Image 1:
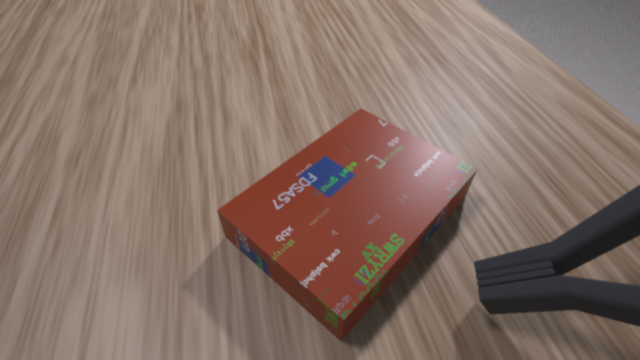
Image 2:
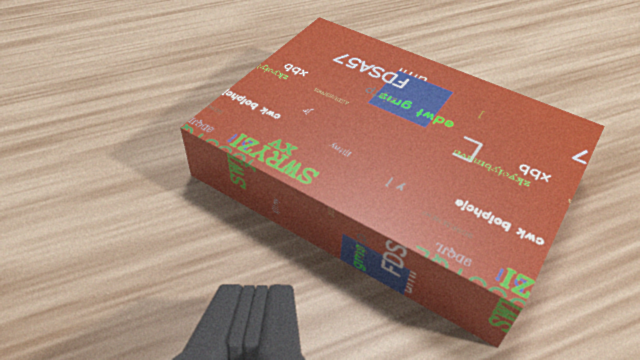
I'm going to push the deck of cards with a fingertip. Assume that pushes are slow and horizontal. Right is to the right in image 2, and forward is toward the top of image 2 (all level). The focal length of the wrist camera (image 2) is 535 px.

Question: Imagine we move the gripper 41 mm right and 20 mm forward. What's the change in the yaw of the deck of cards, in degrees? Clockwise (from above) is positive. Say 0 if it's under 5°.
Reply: -21

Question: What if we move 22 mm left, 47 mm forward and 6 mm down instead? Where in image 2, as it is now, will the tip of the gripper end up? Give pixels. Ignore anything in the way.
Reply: [189, 163]

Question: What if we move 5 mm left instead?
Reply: [233, 309]
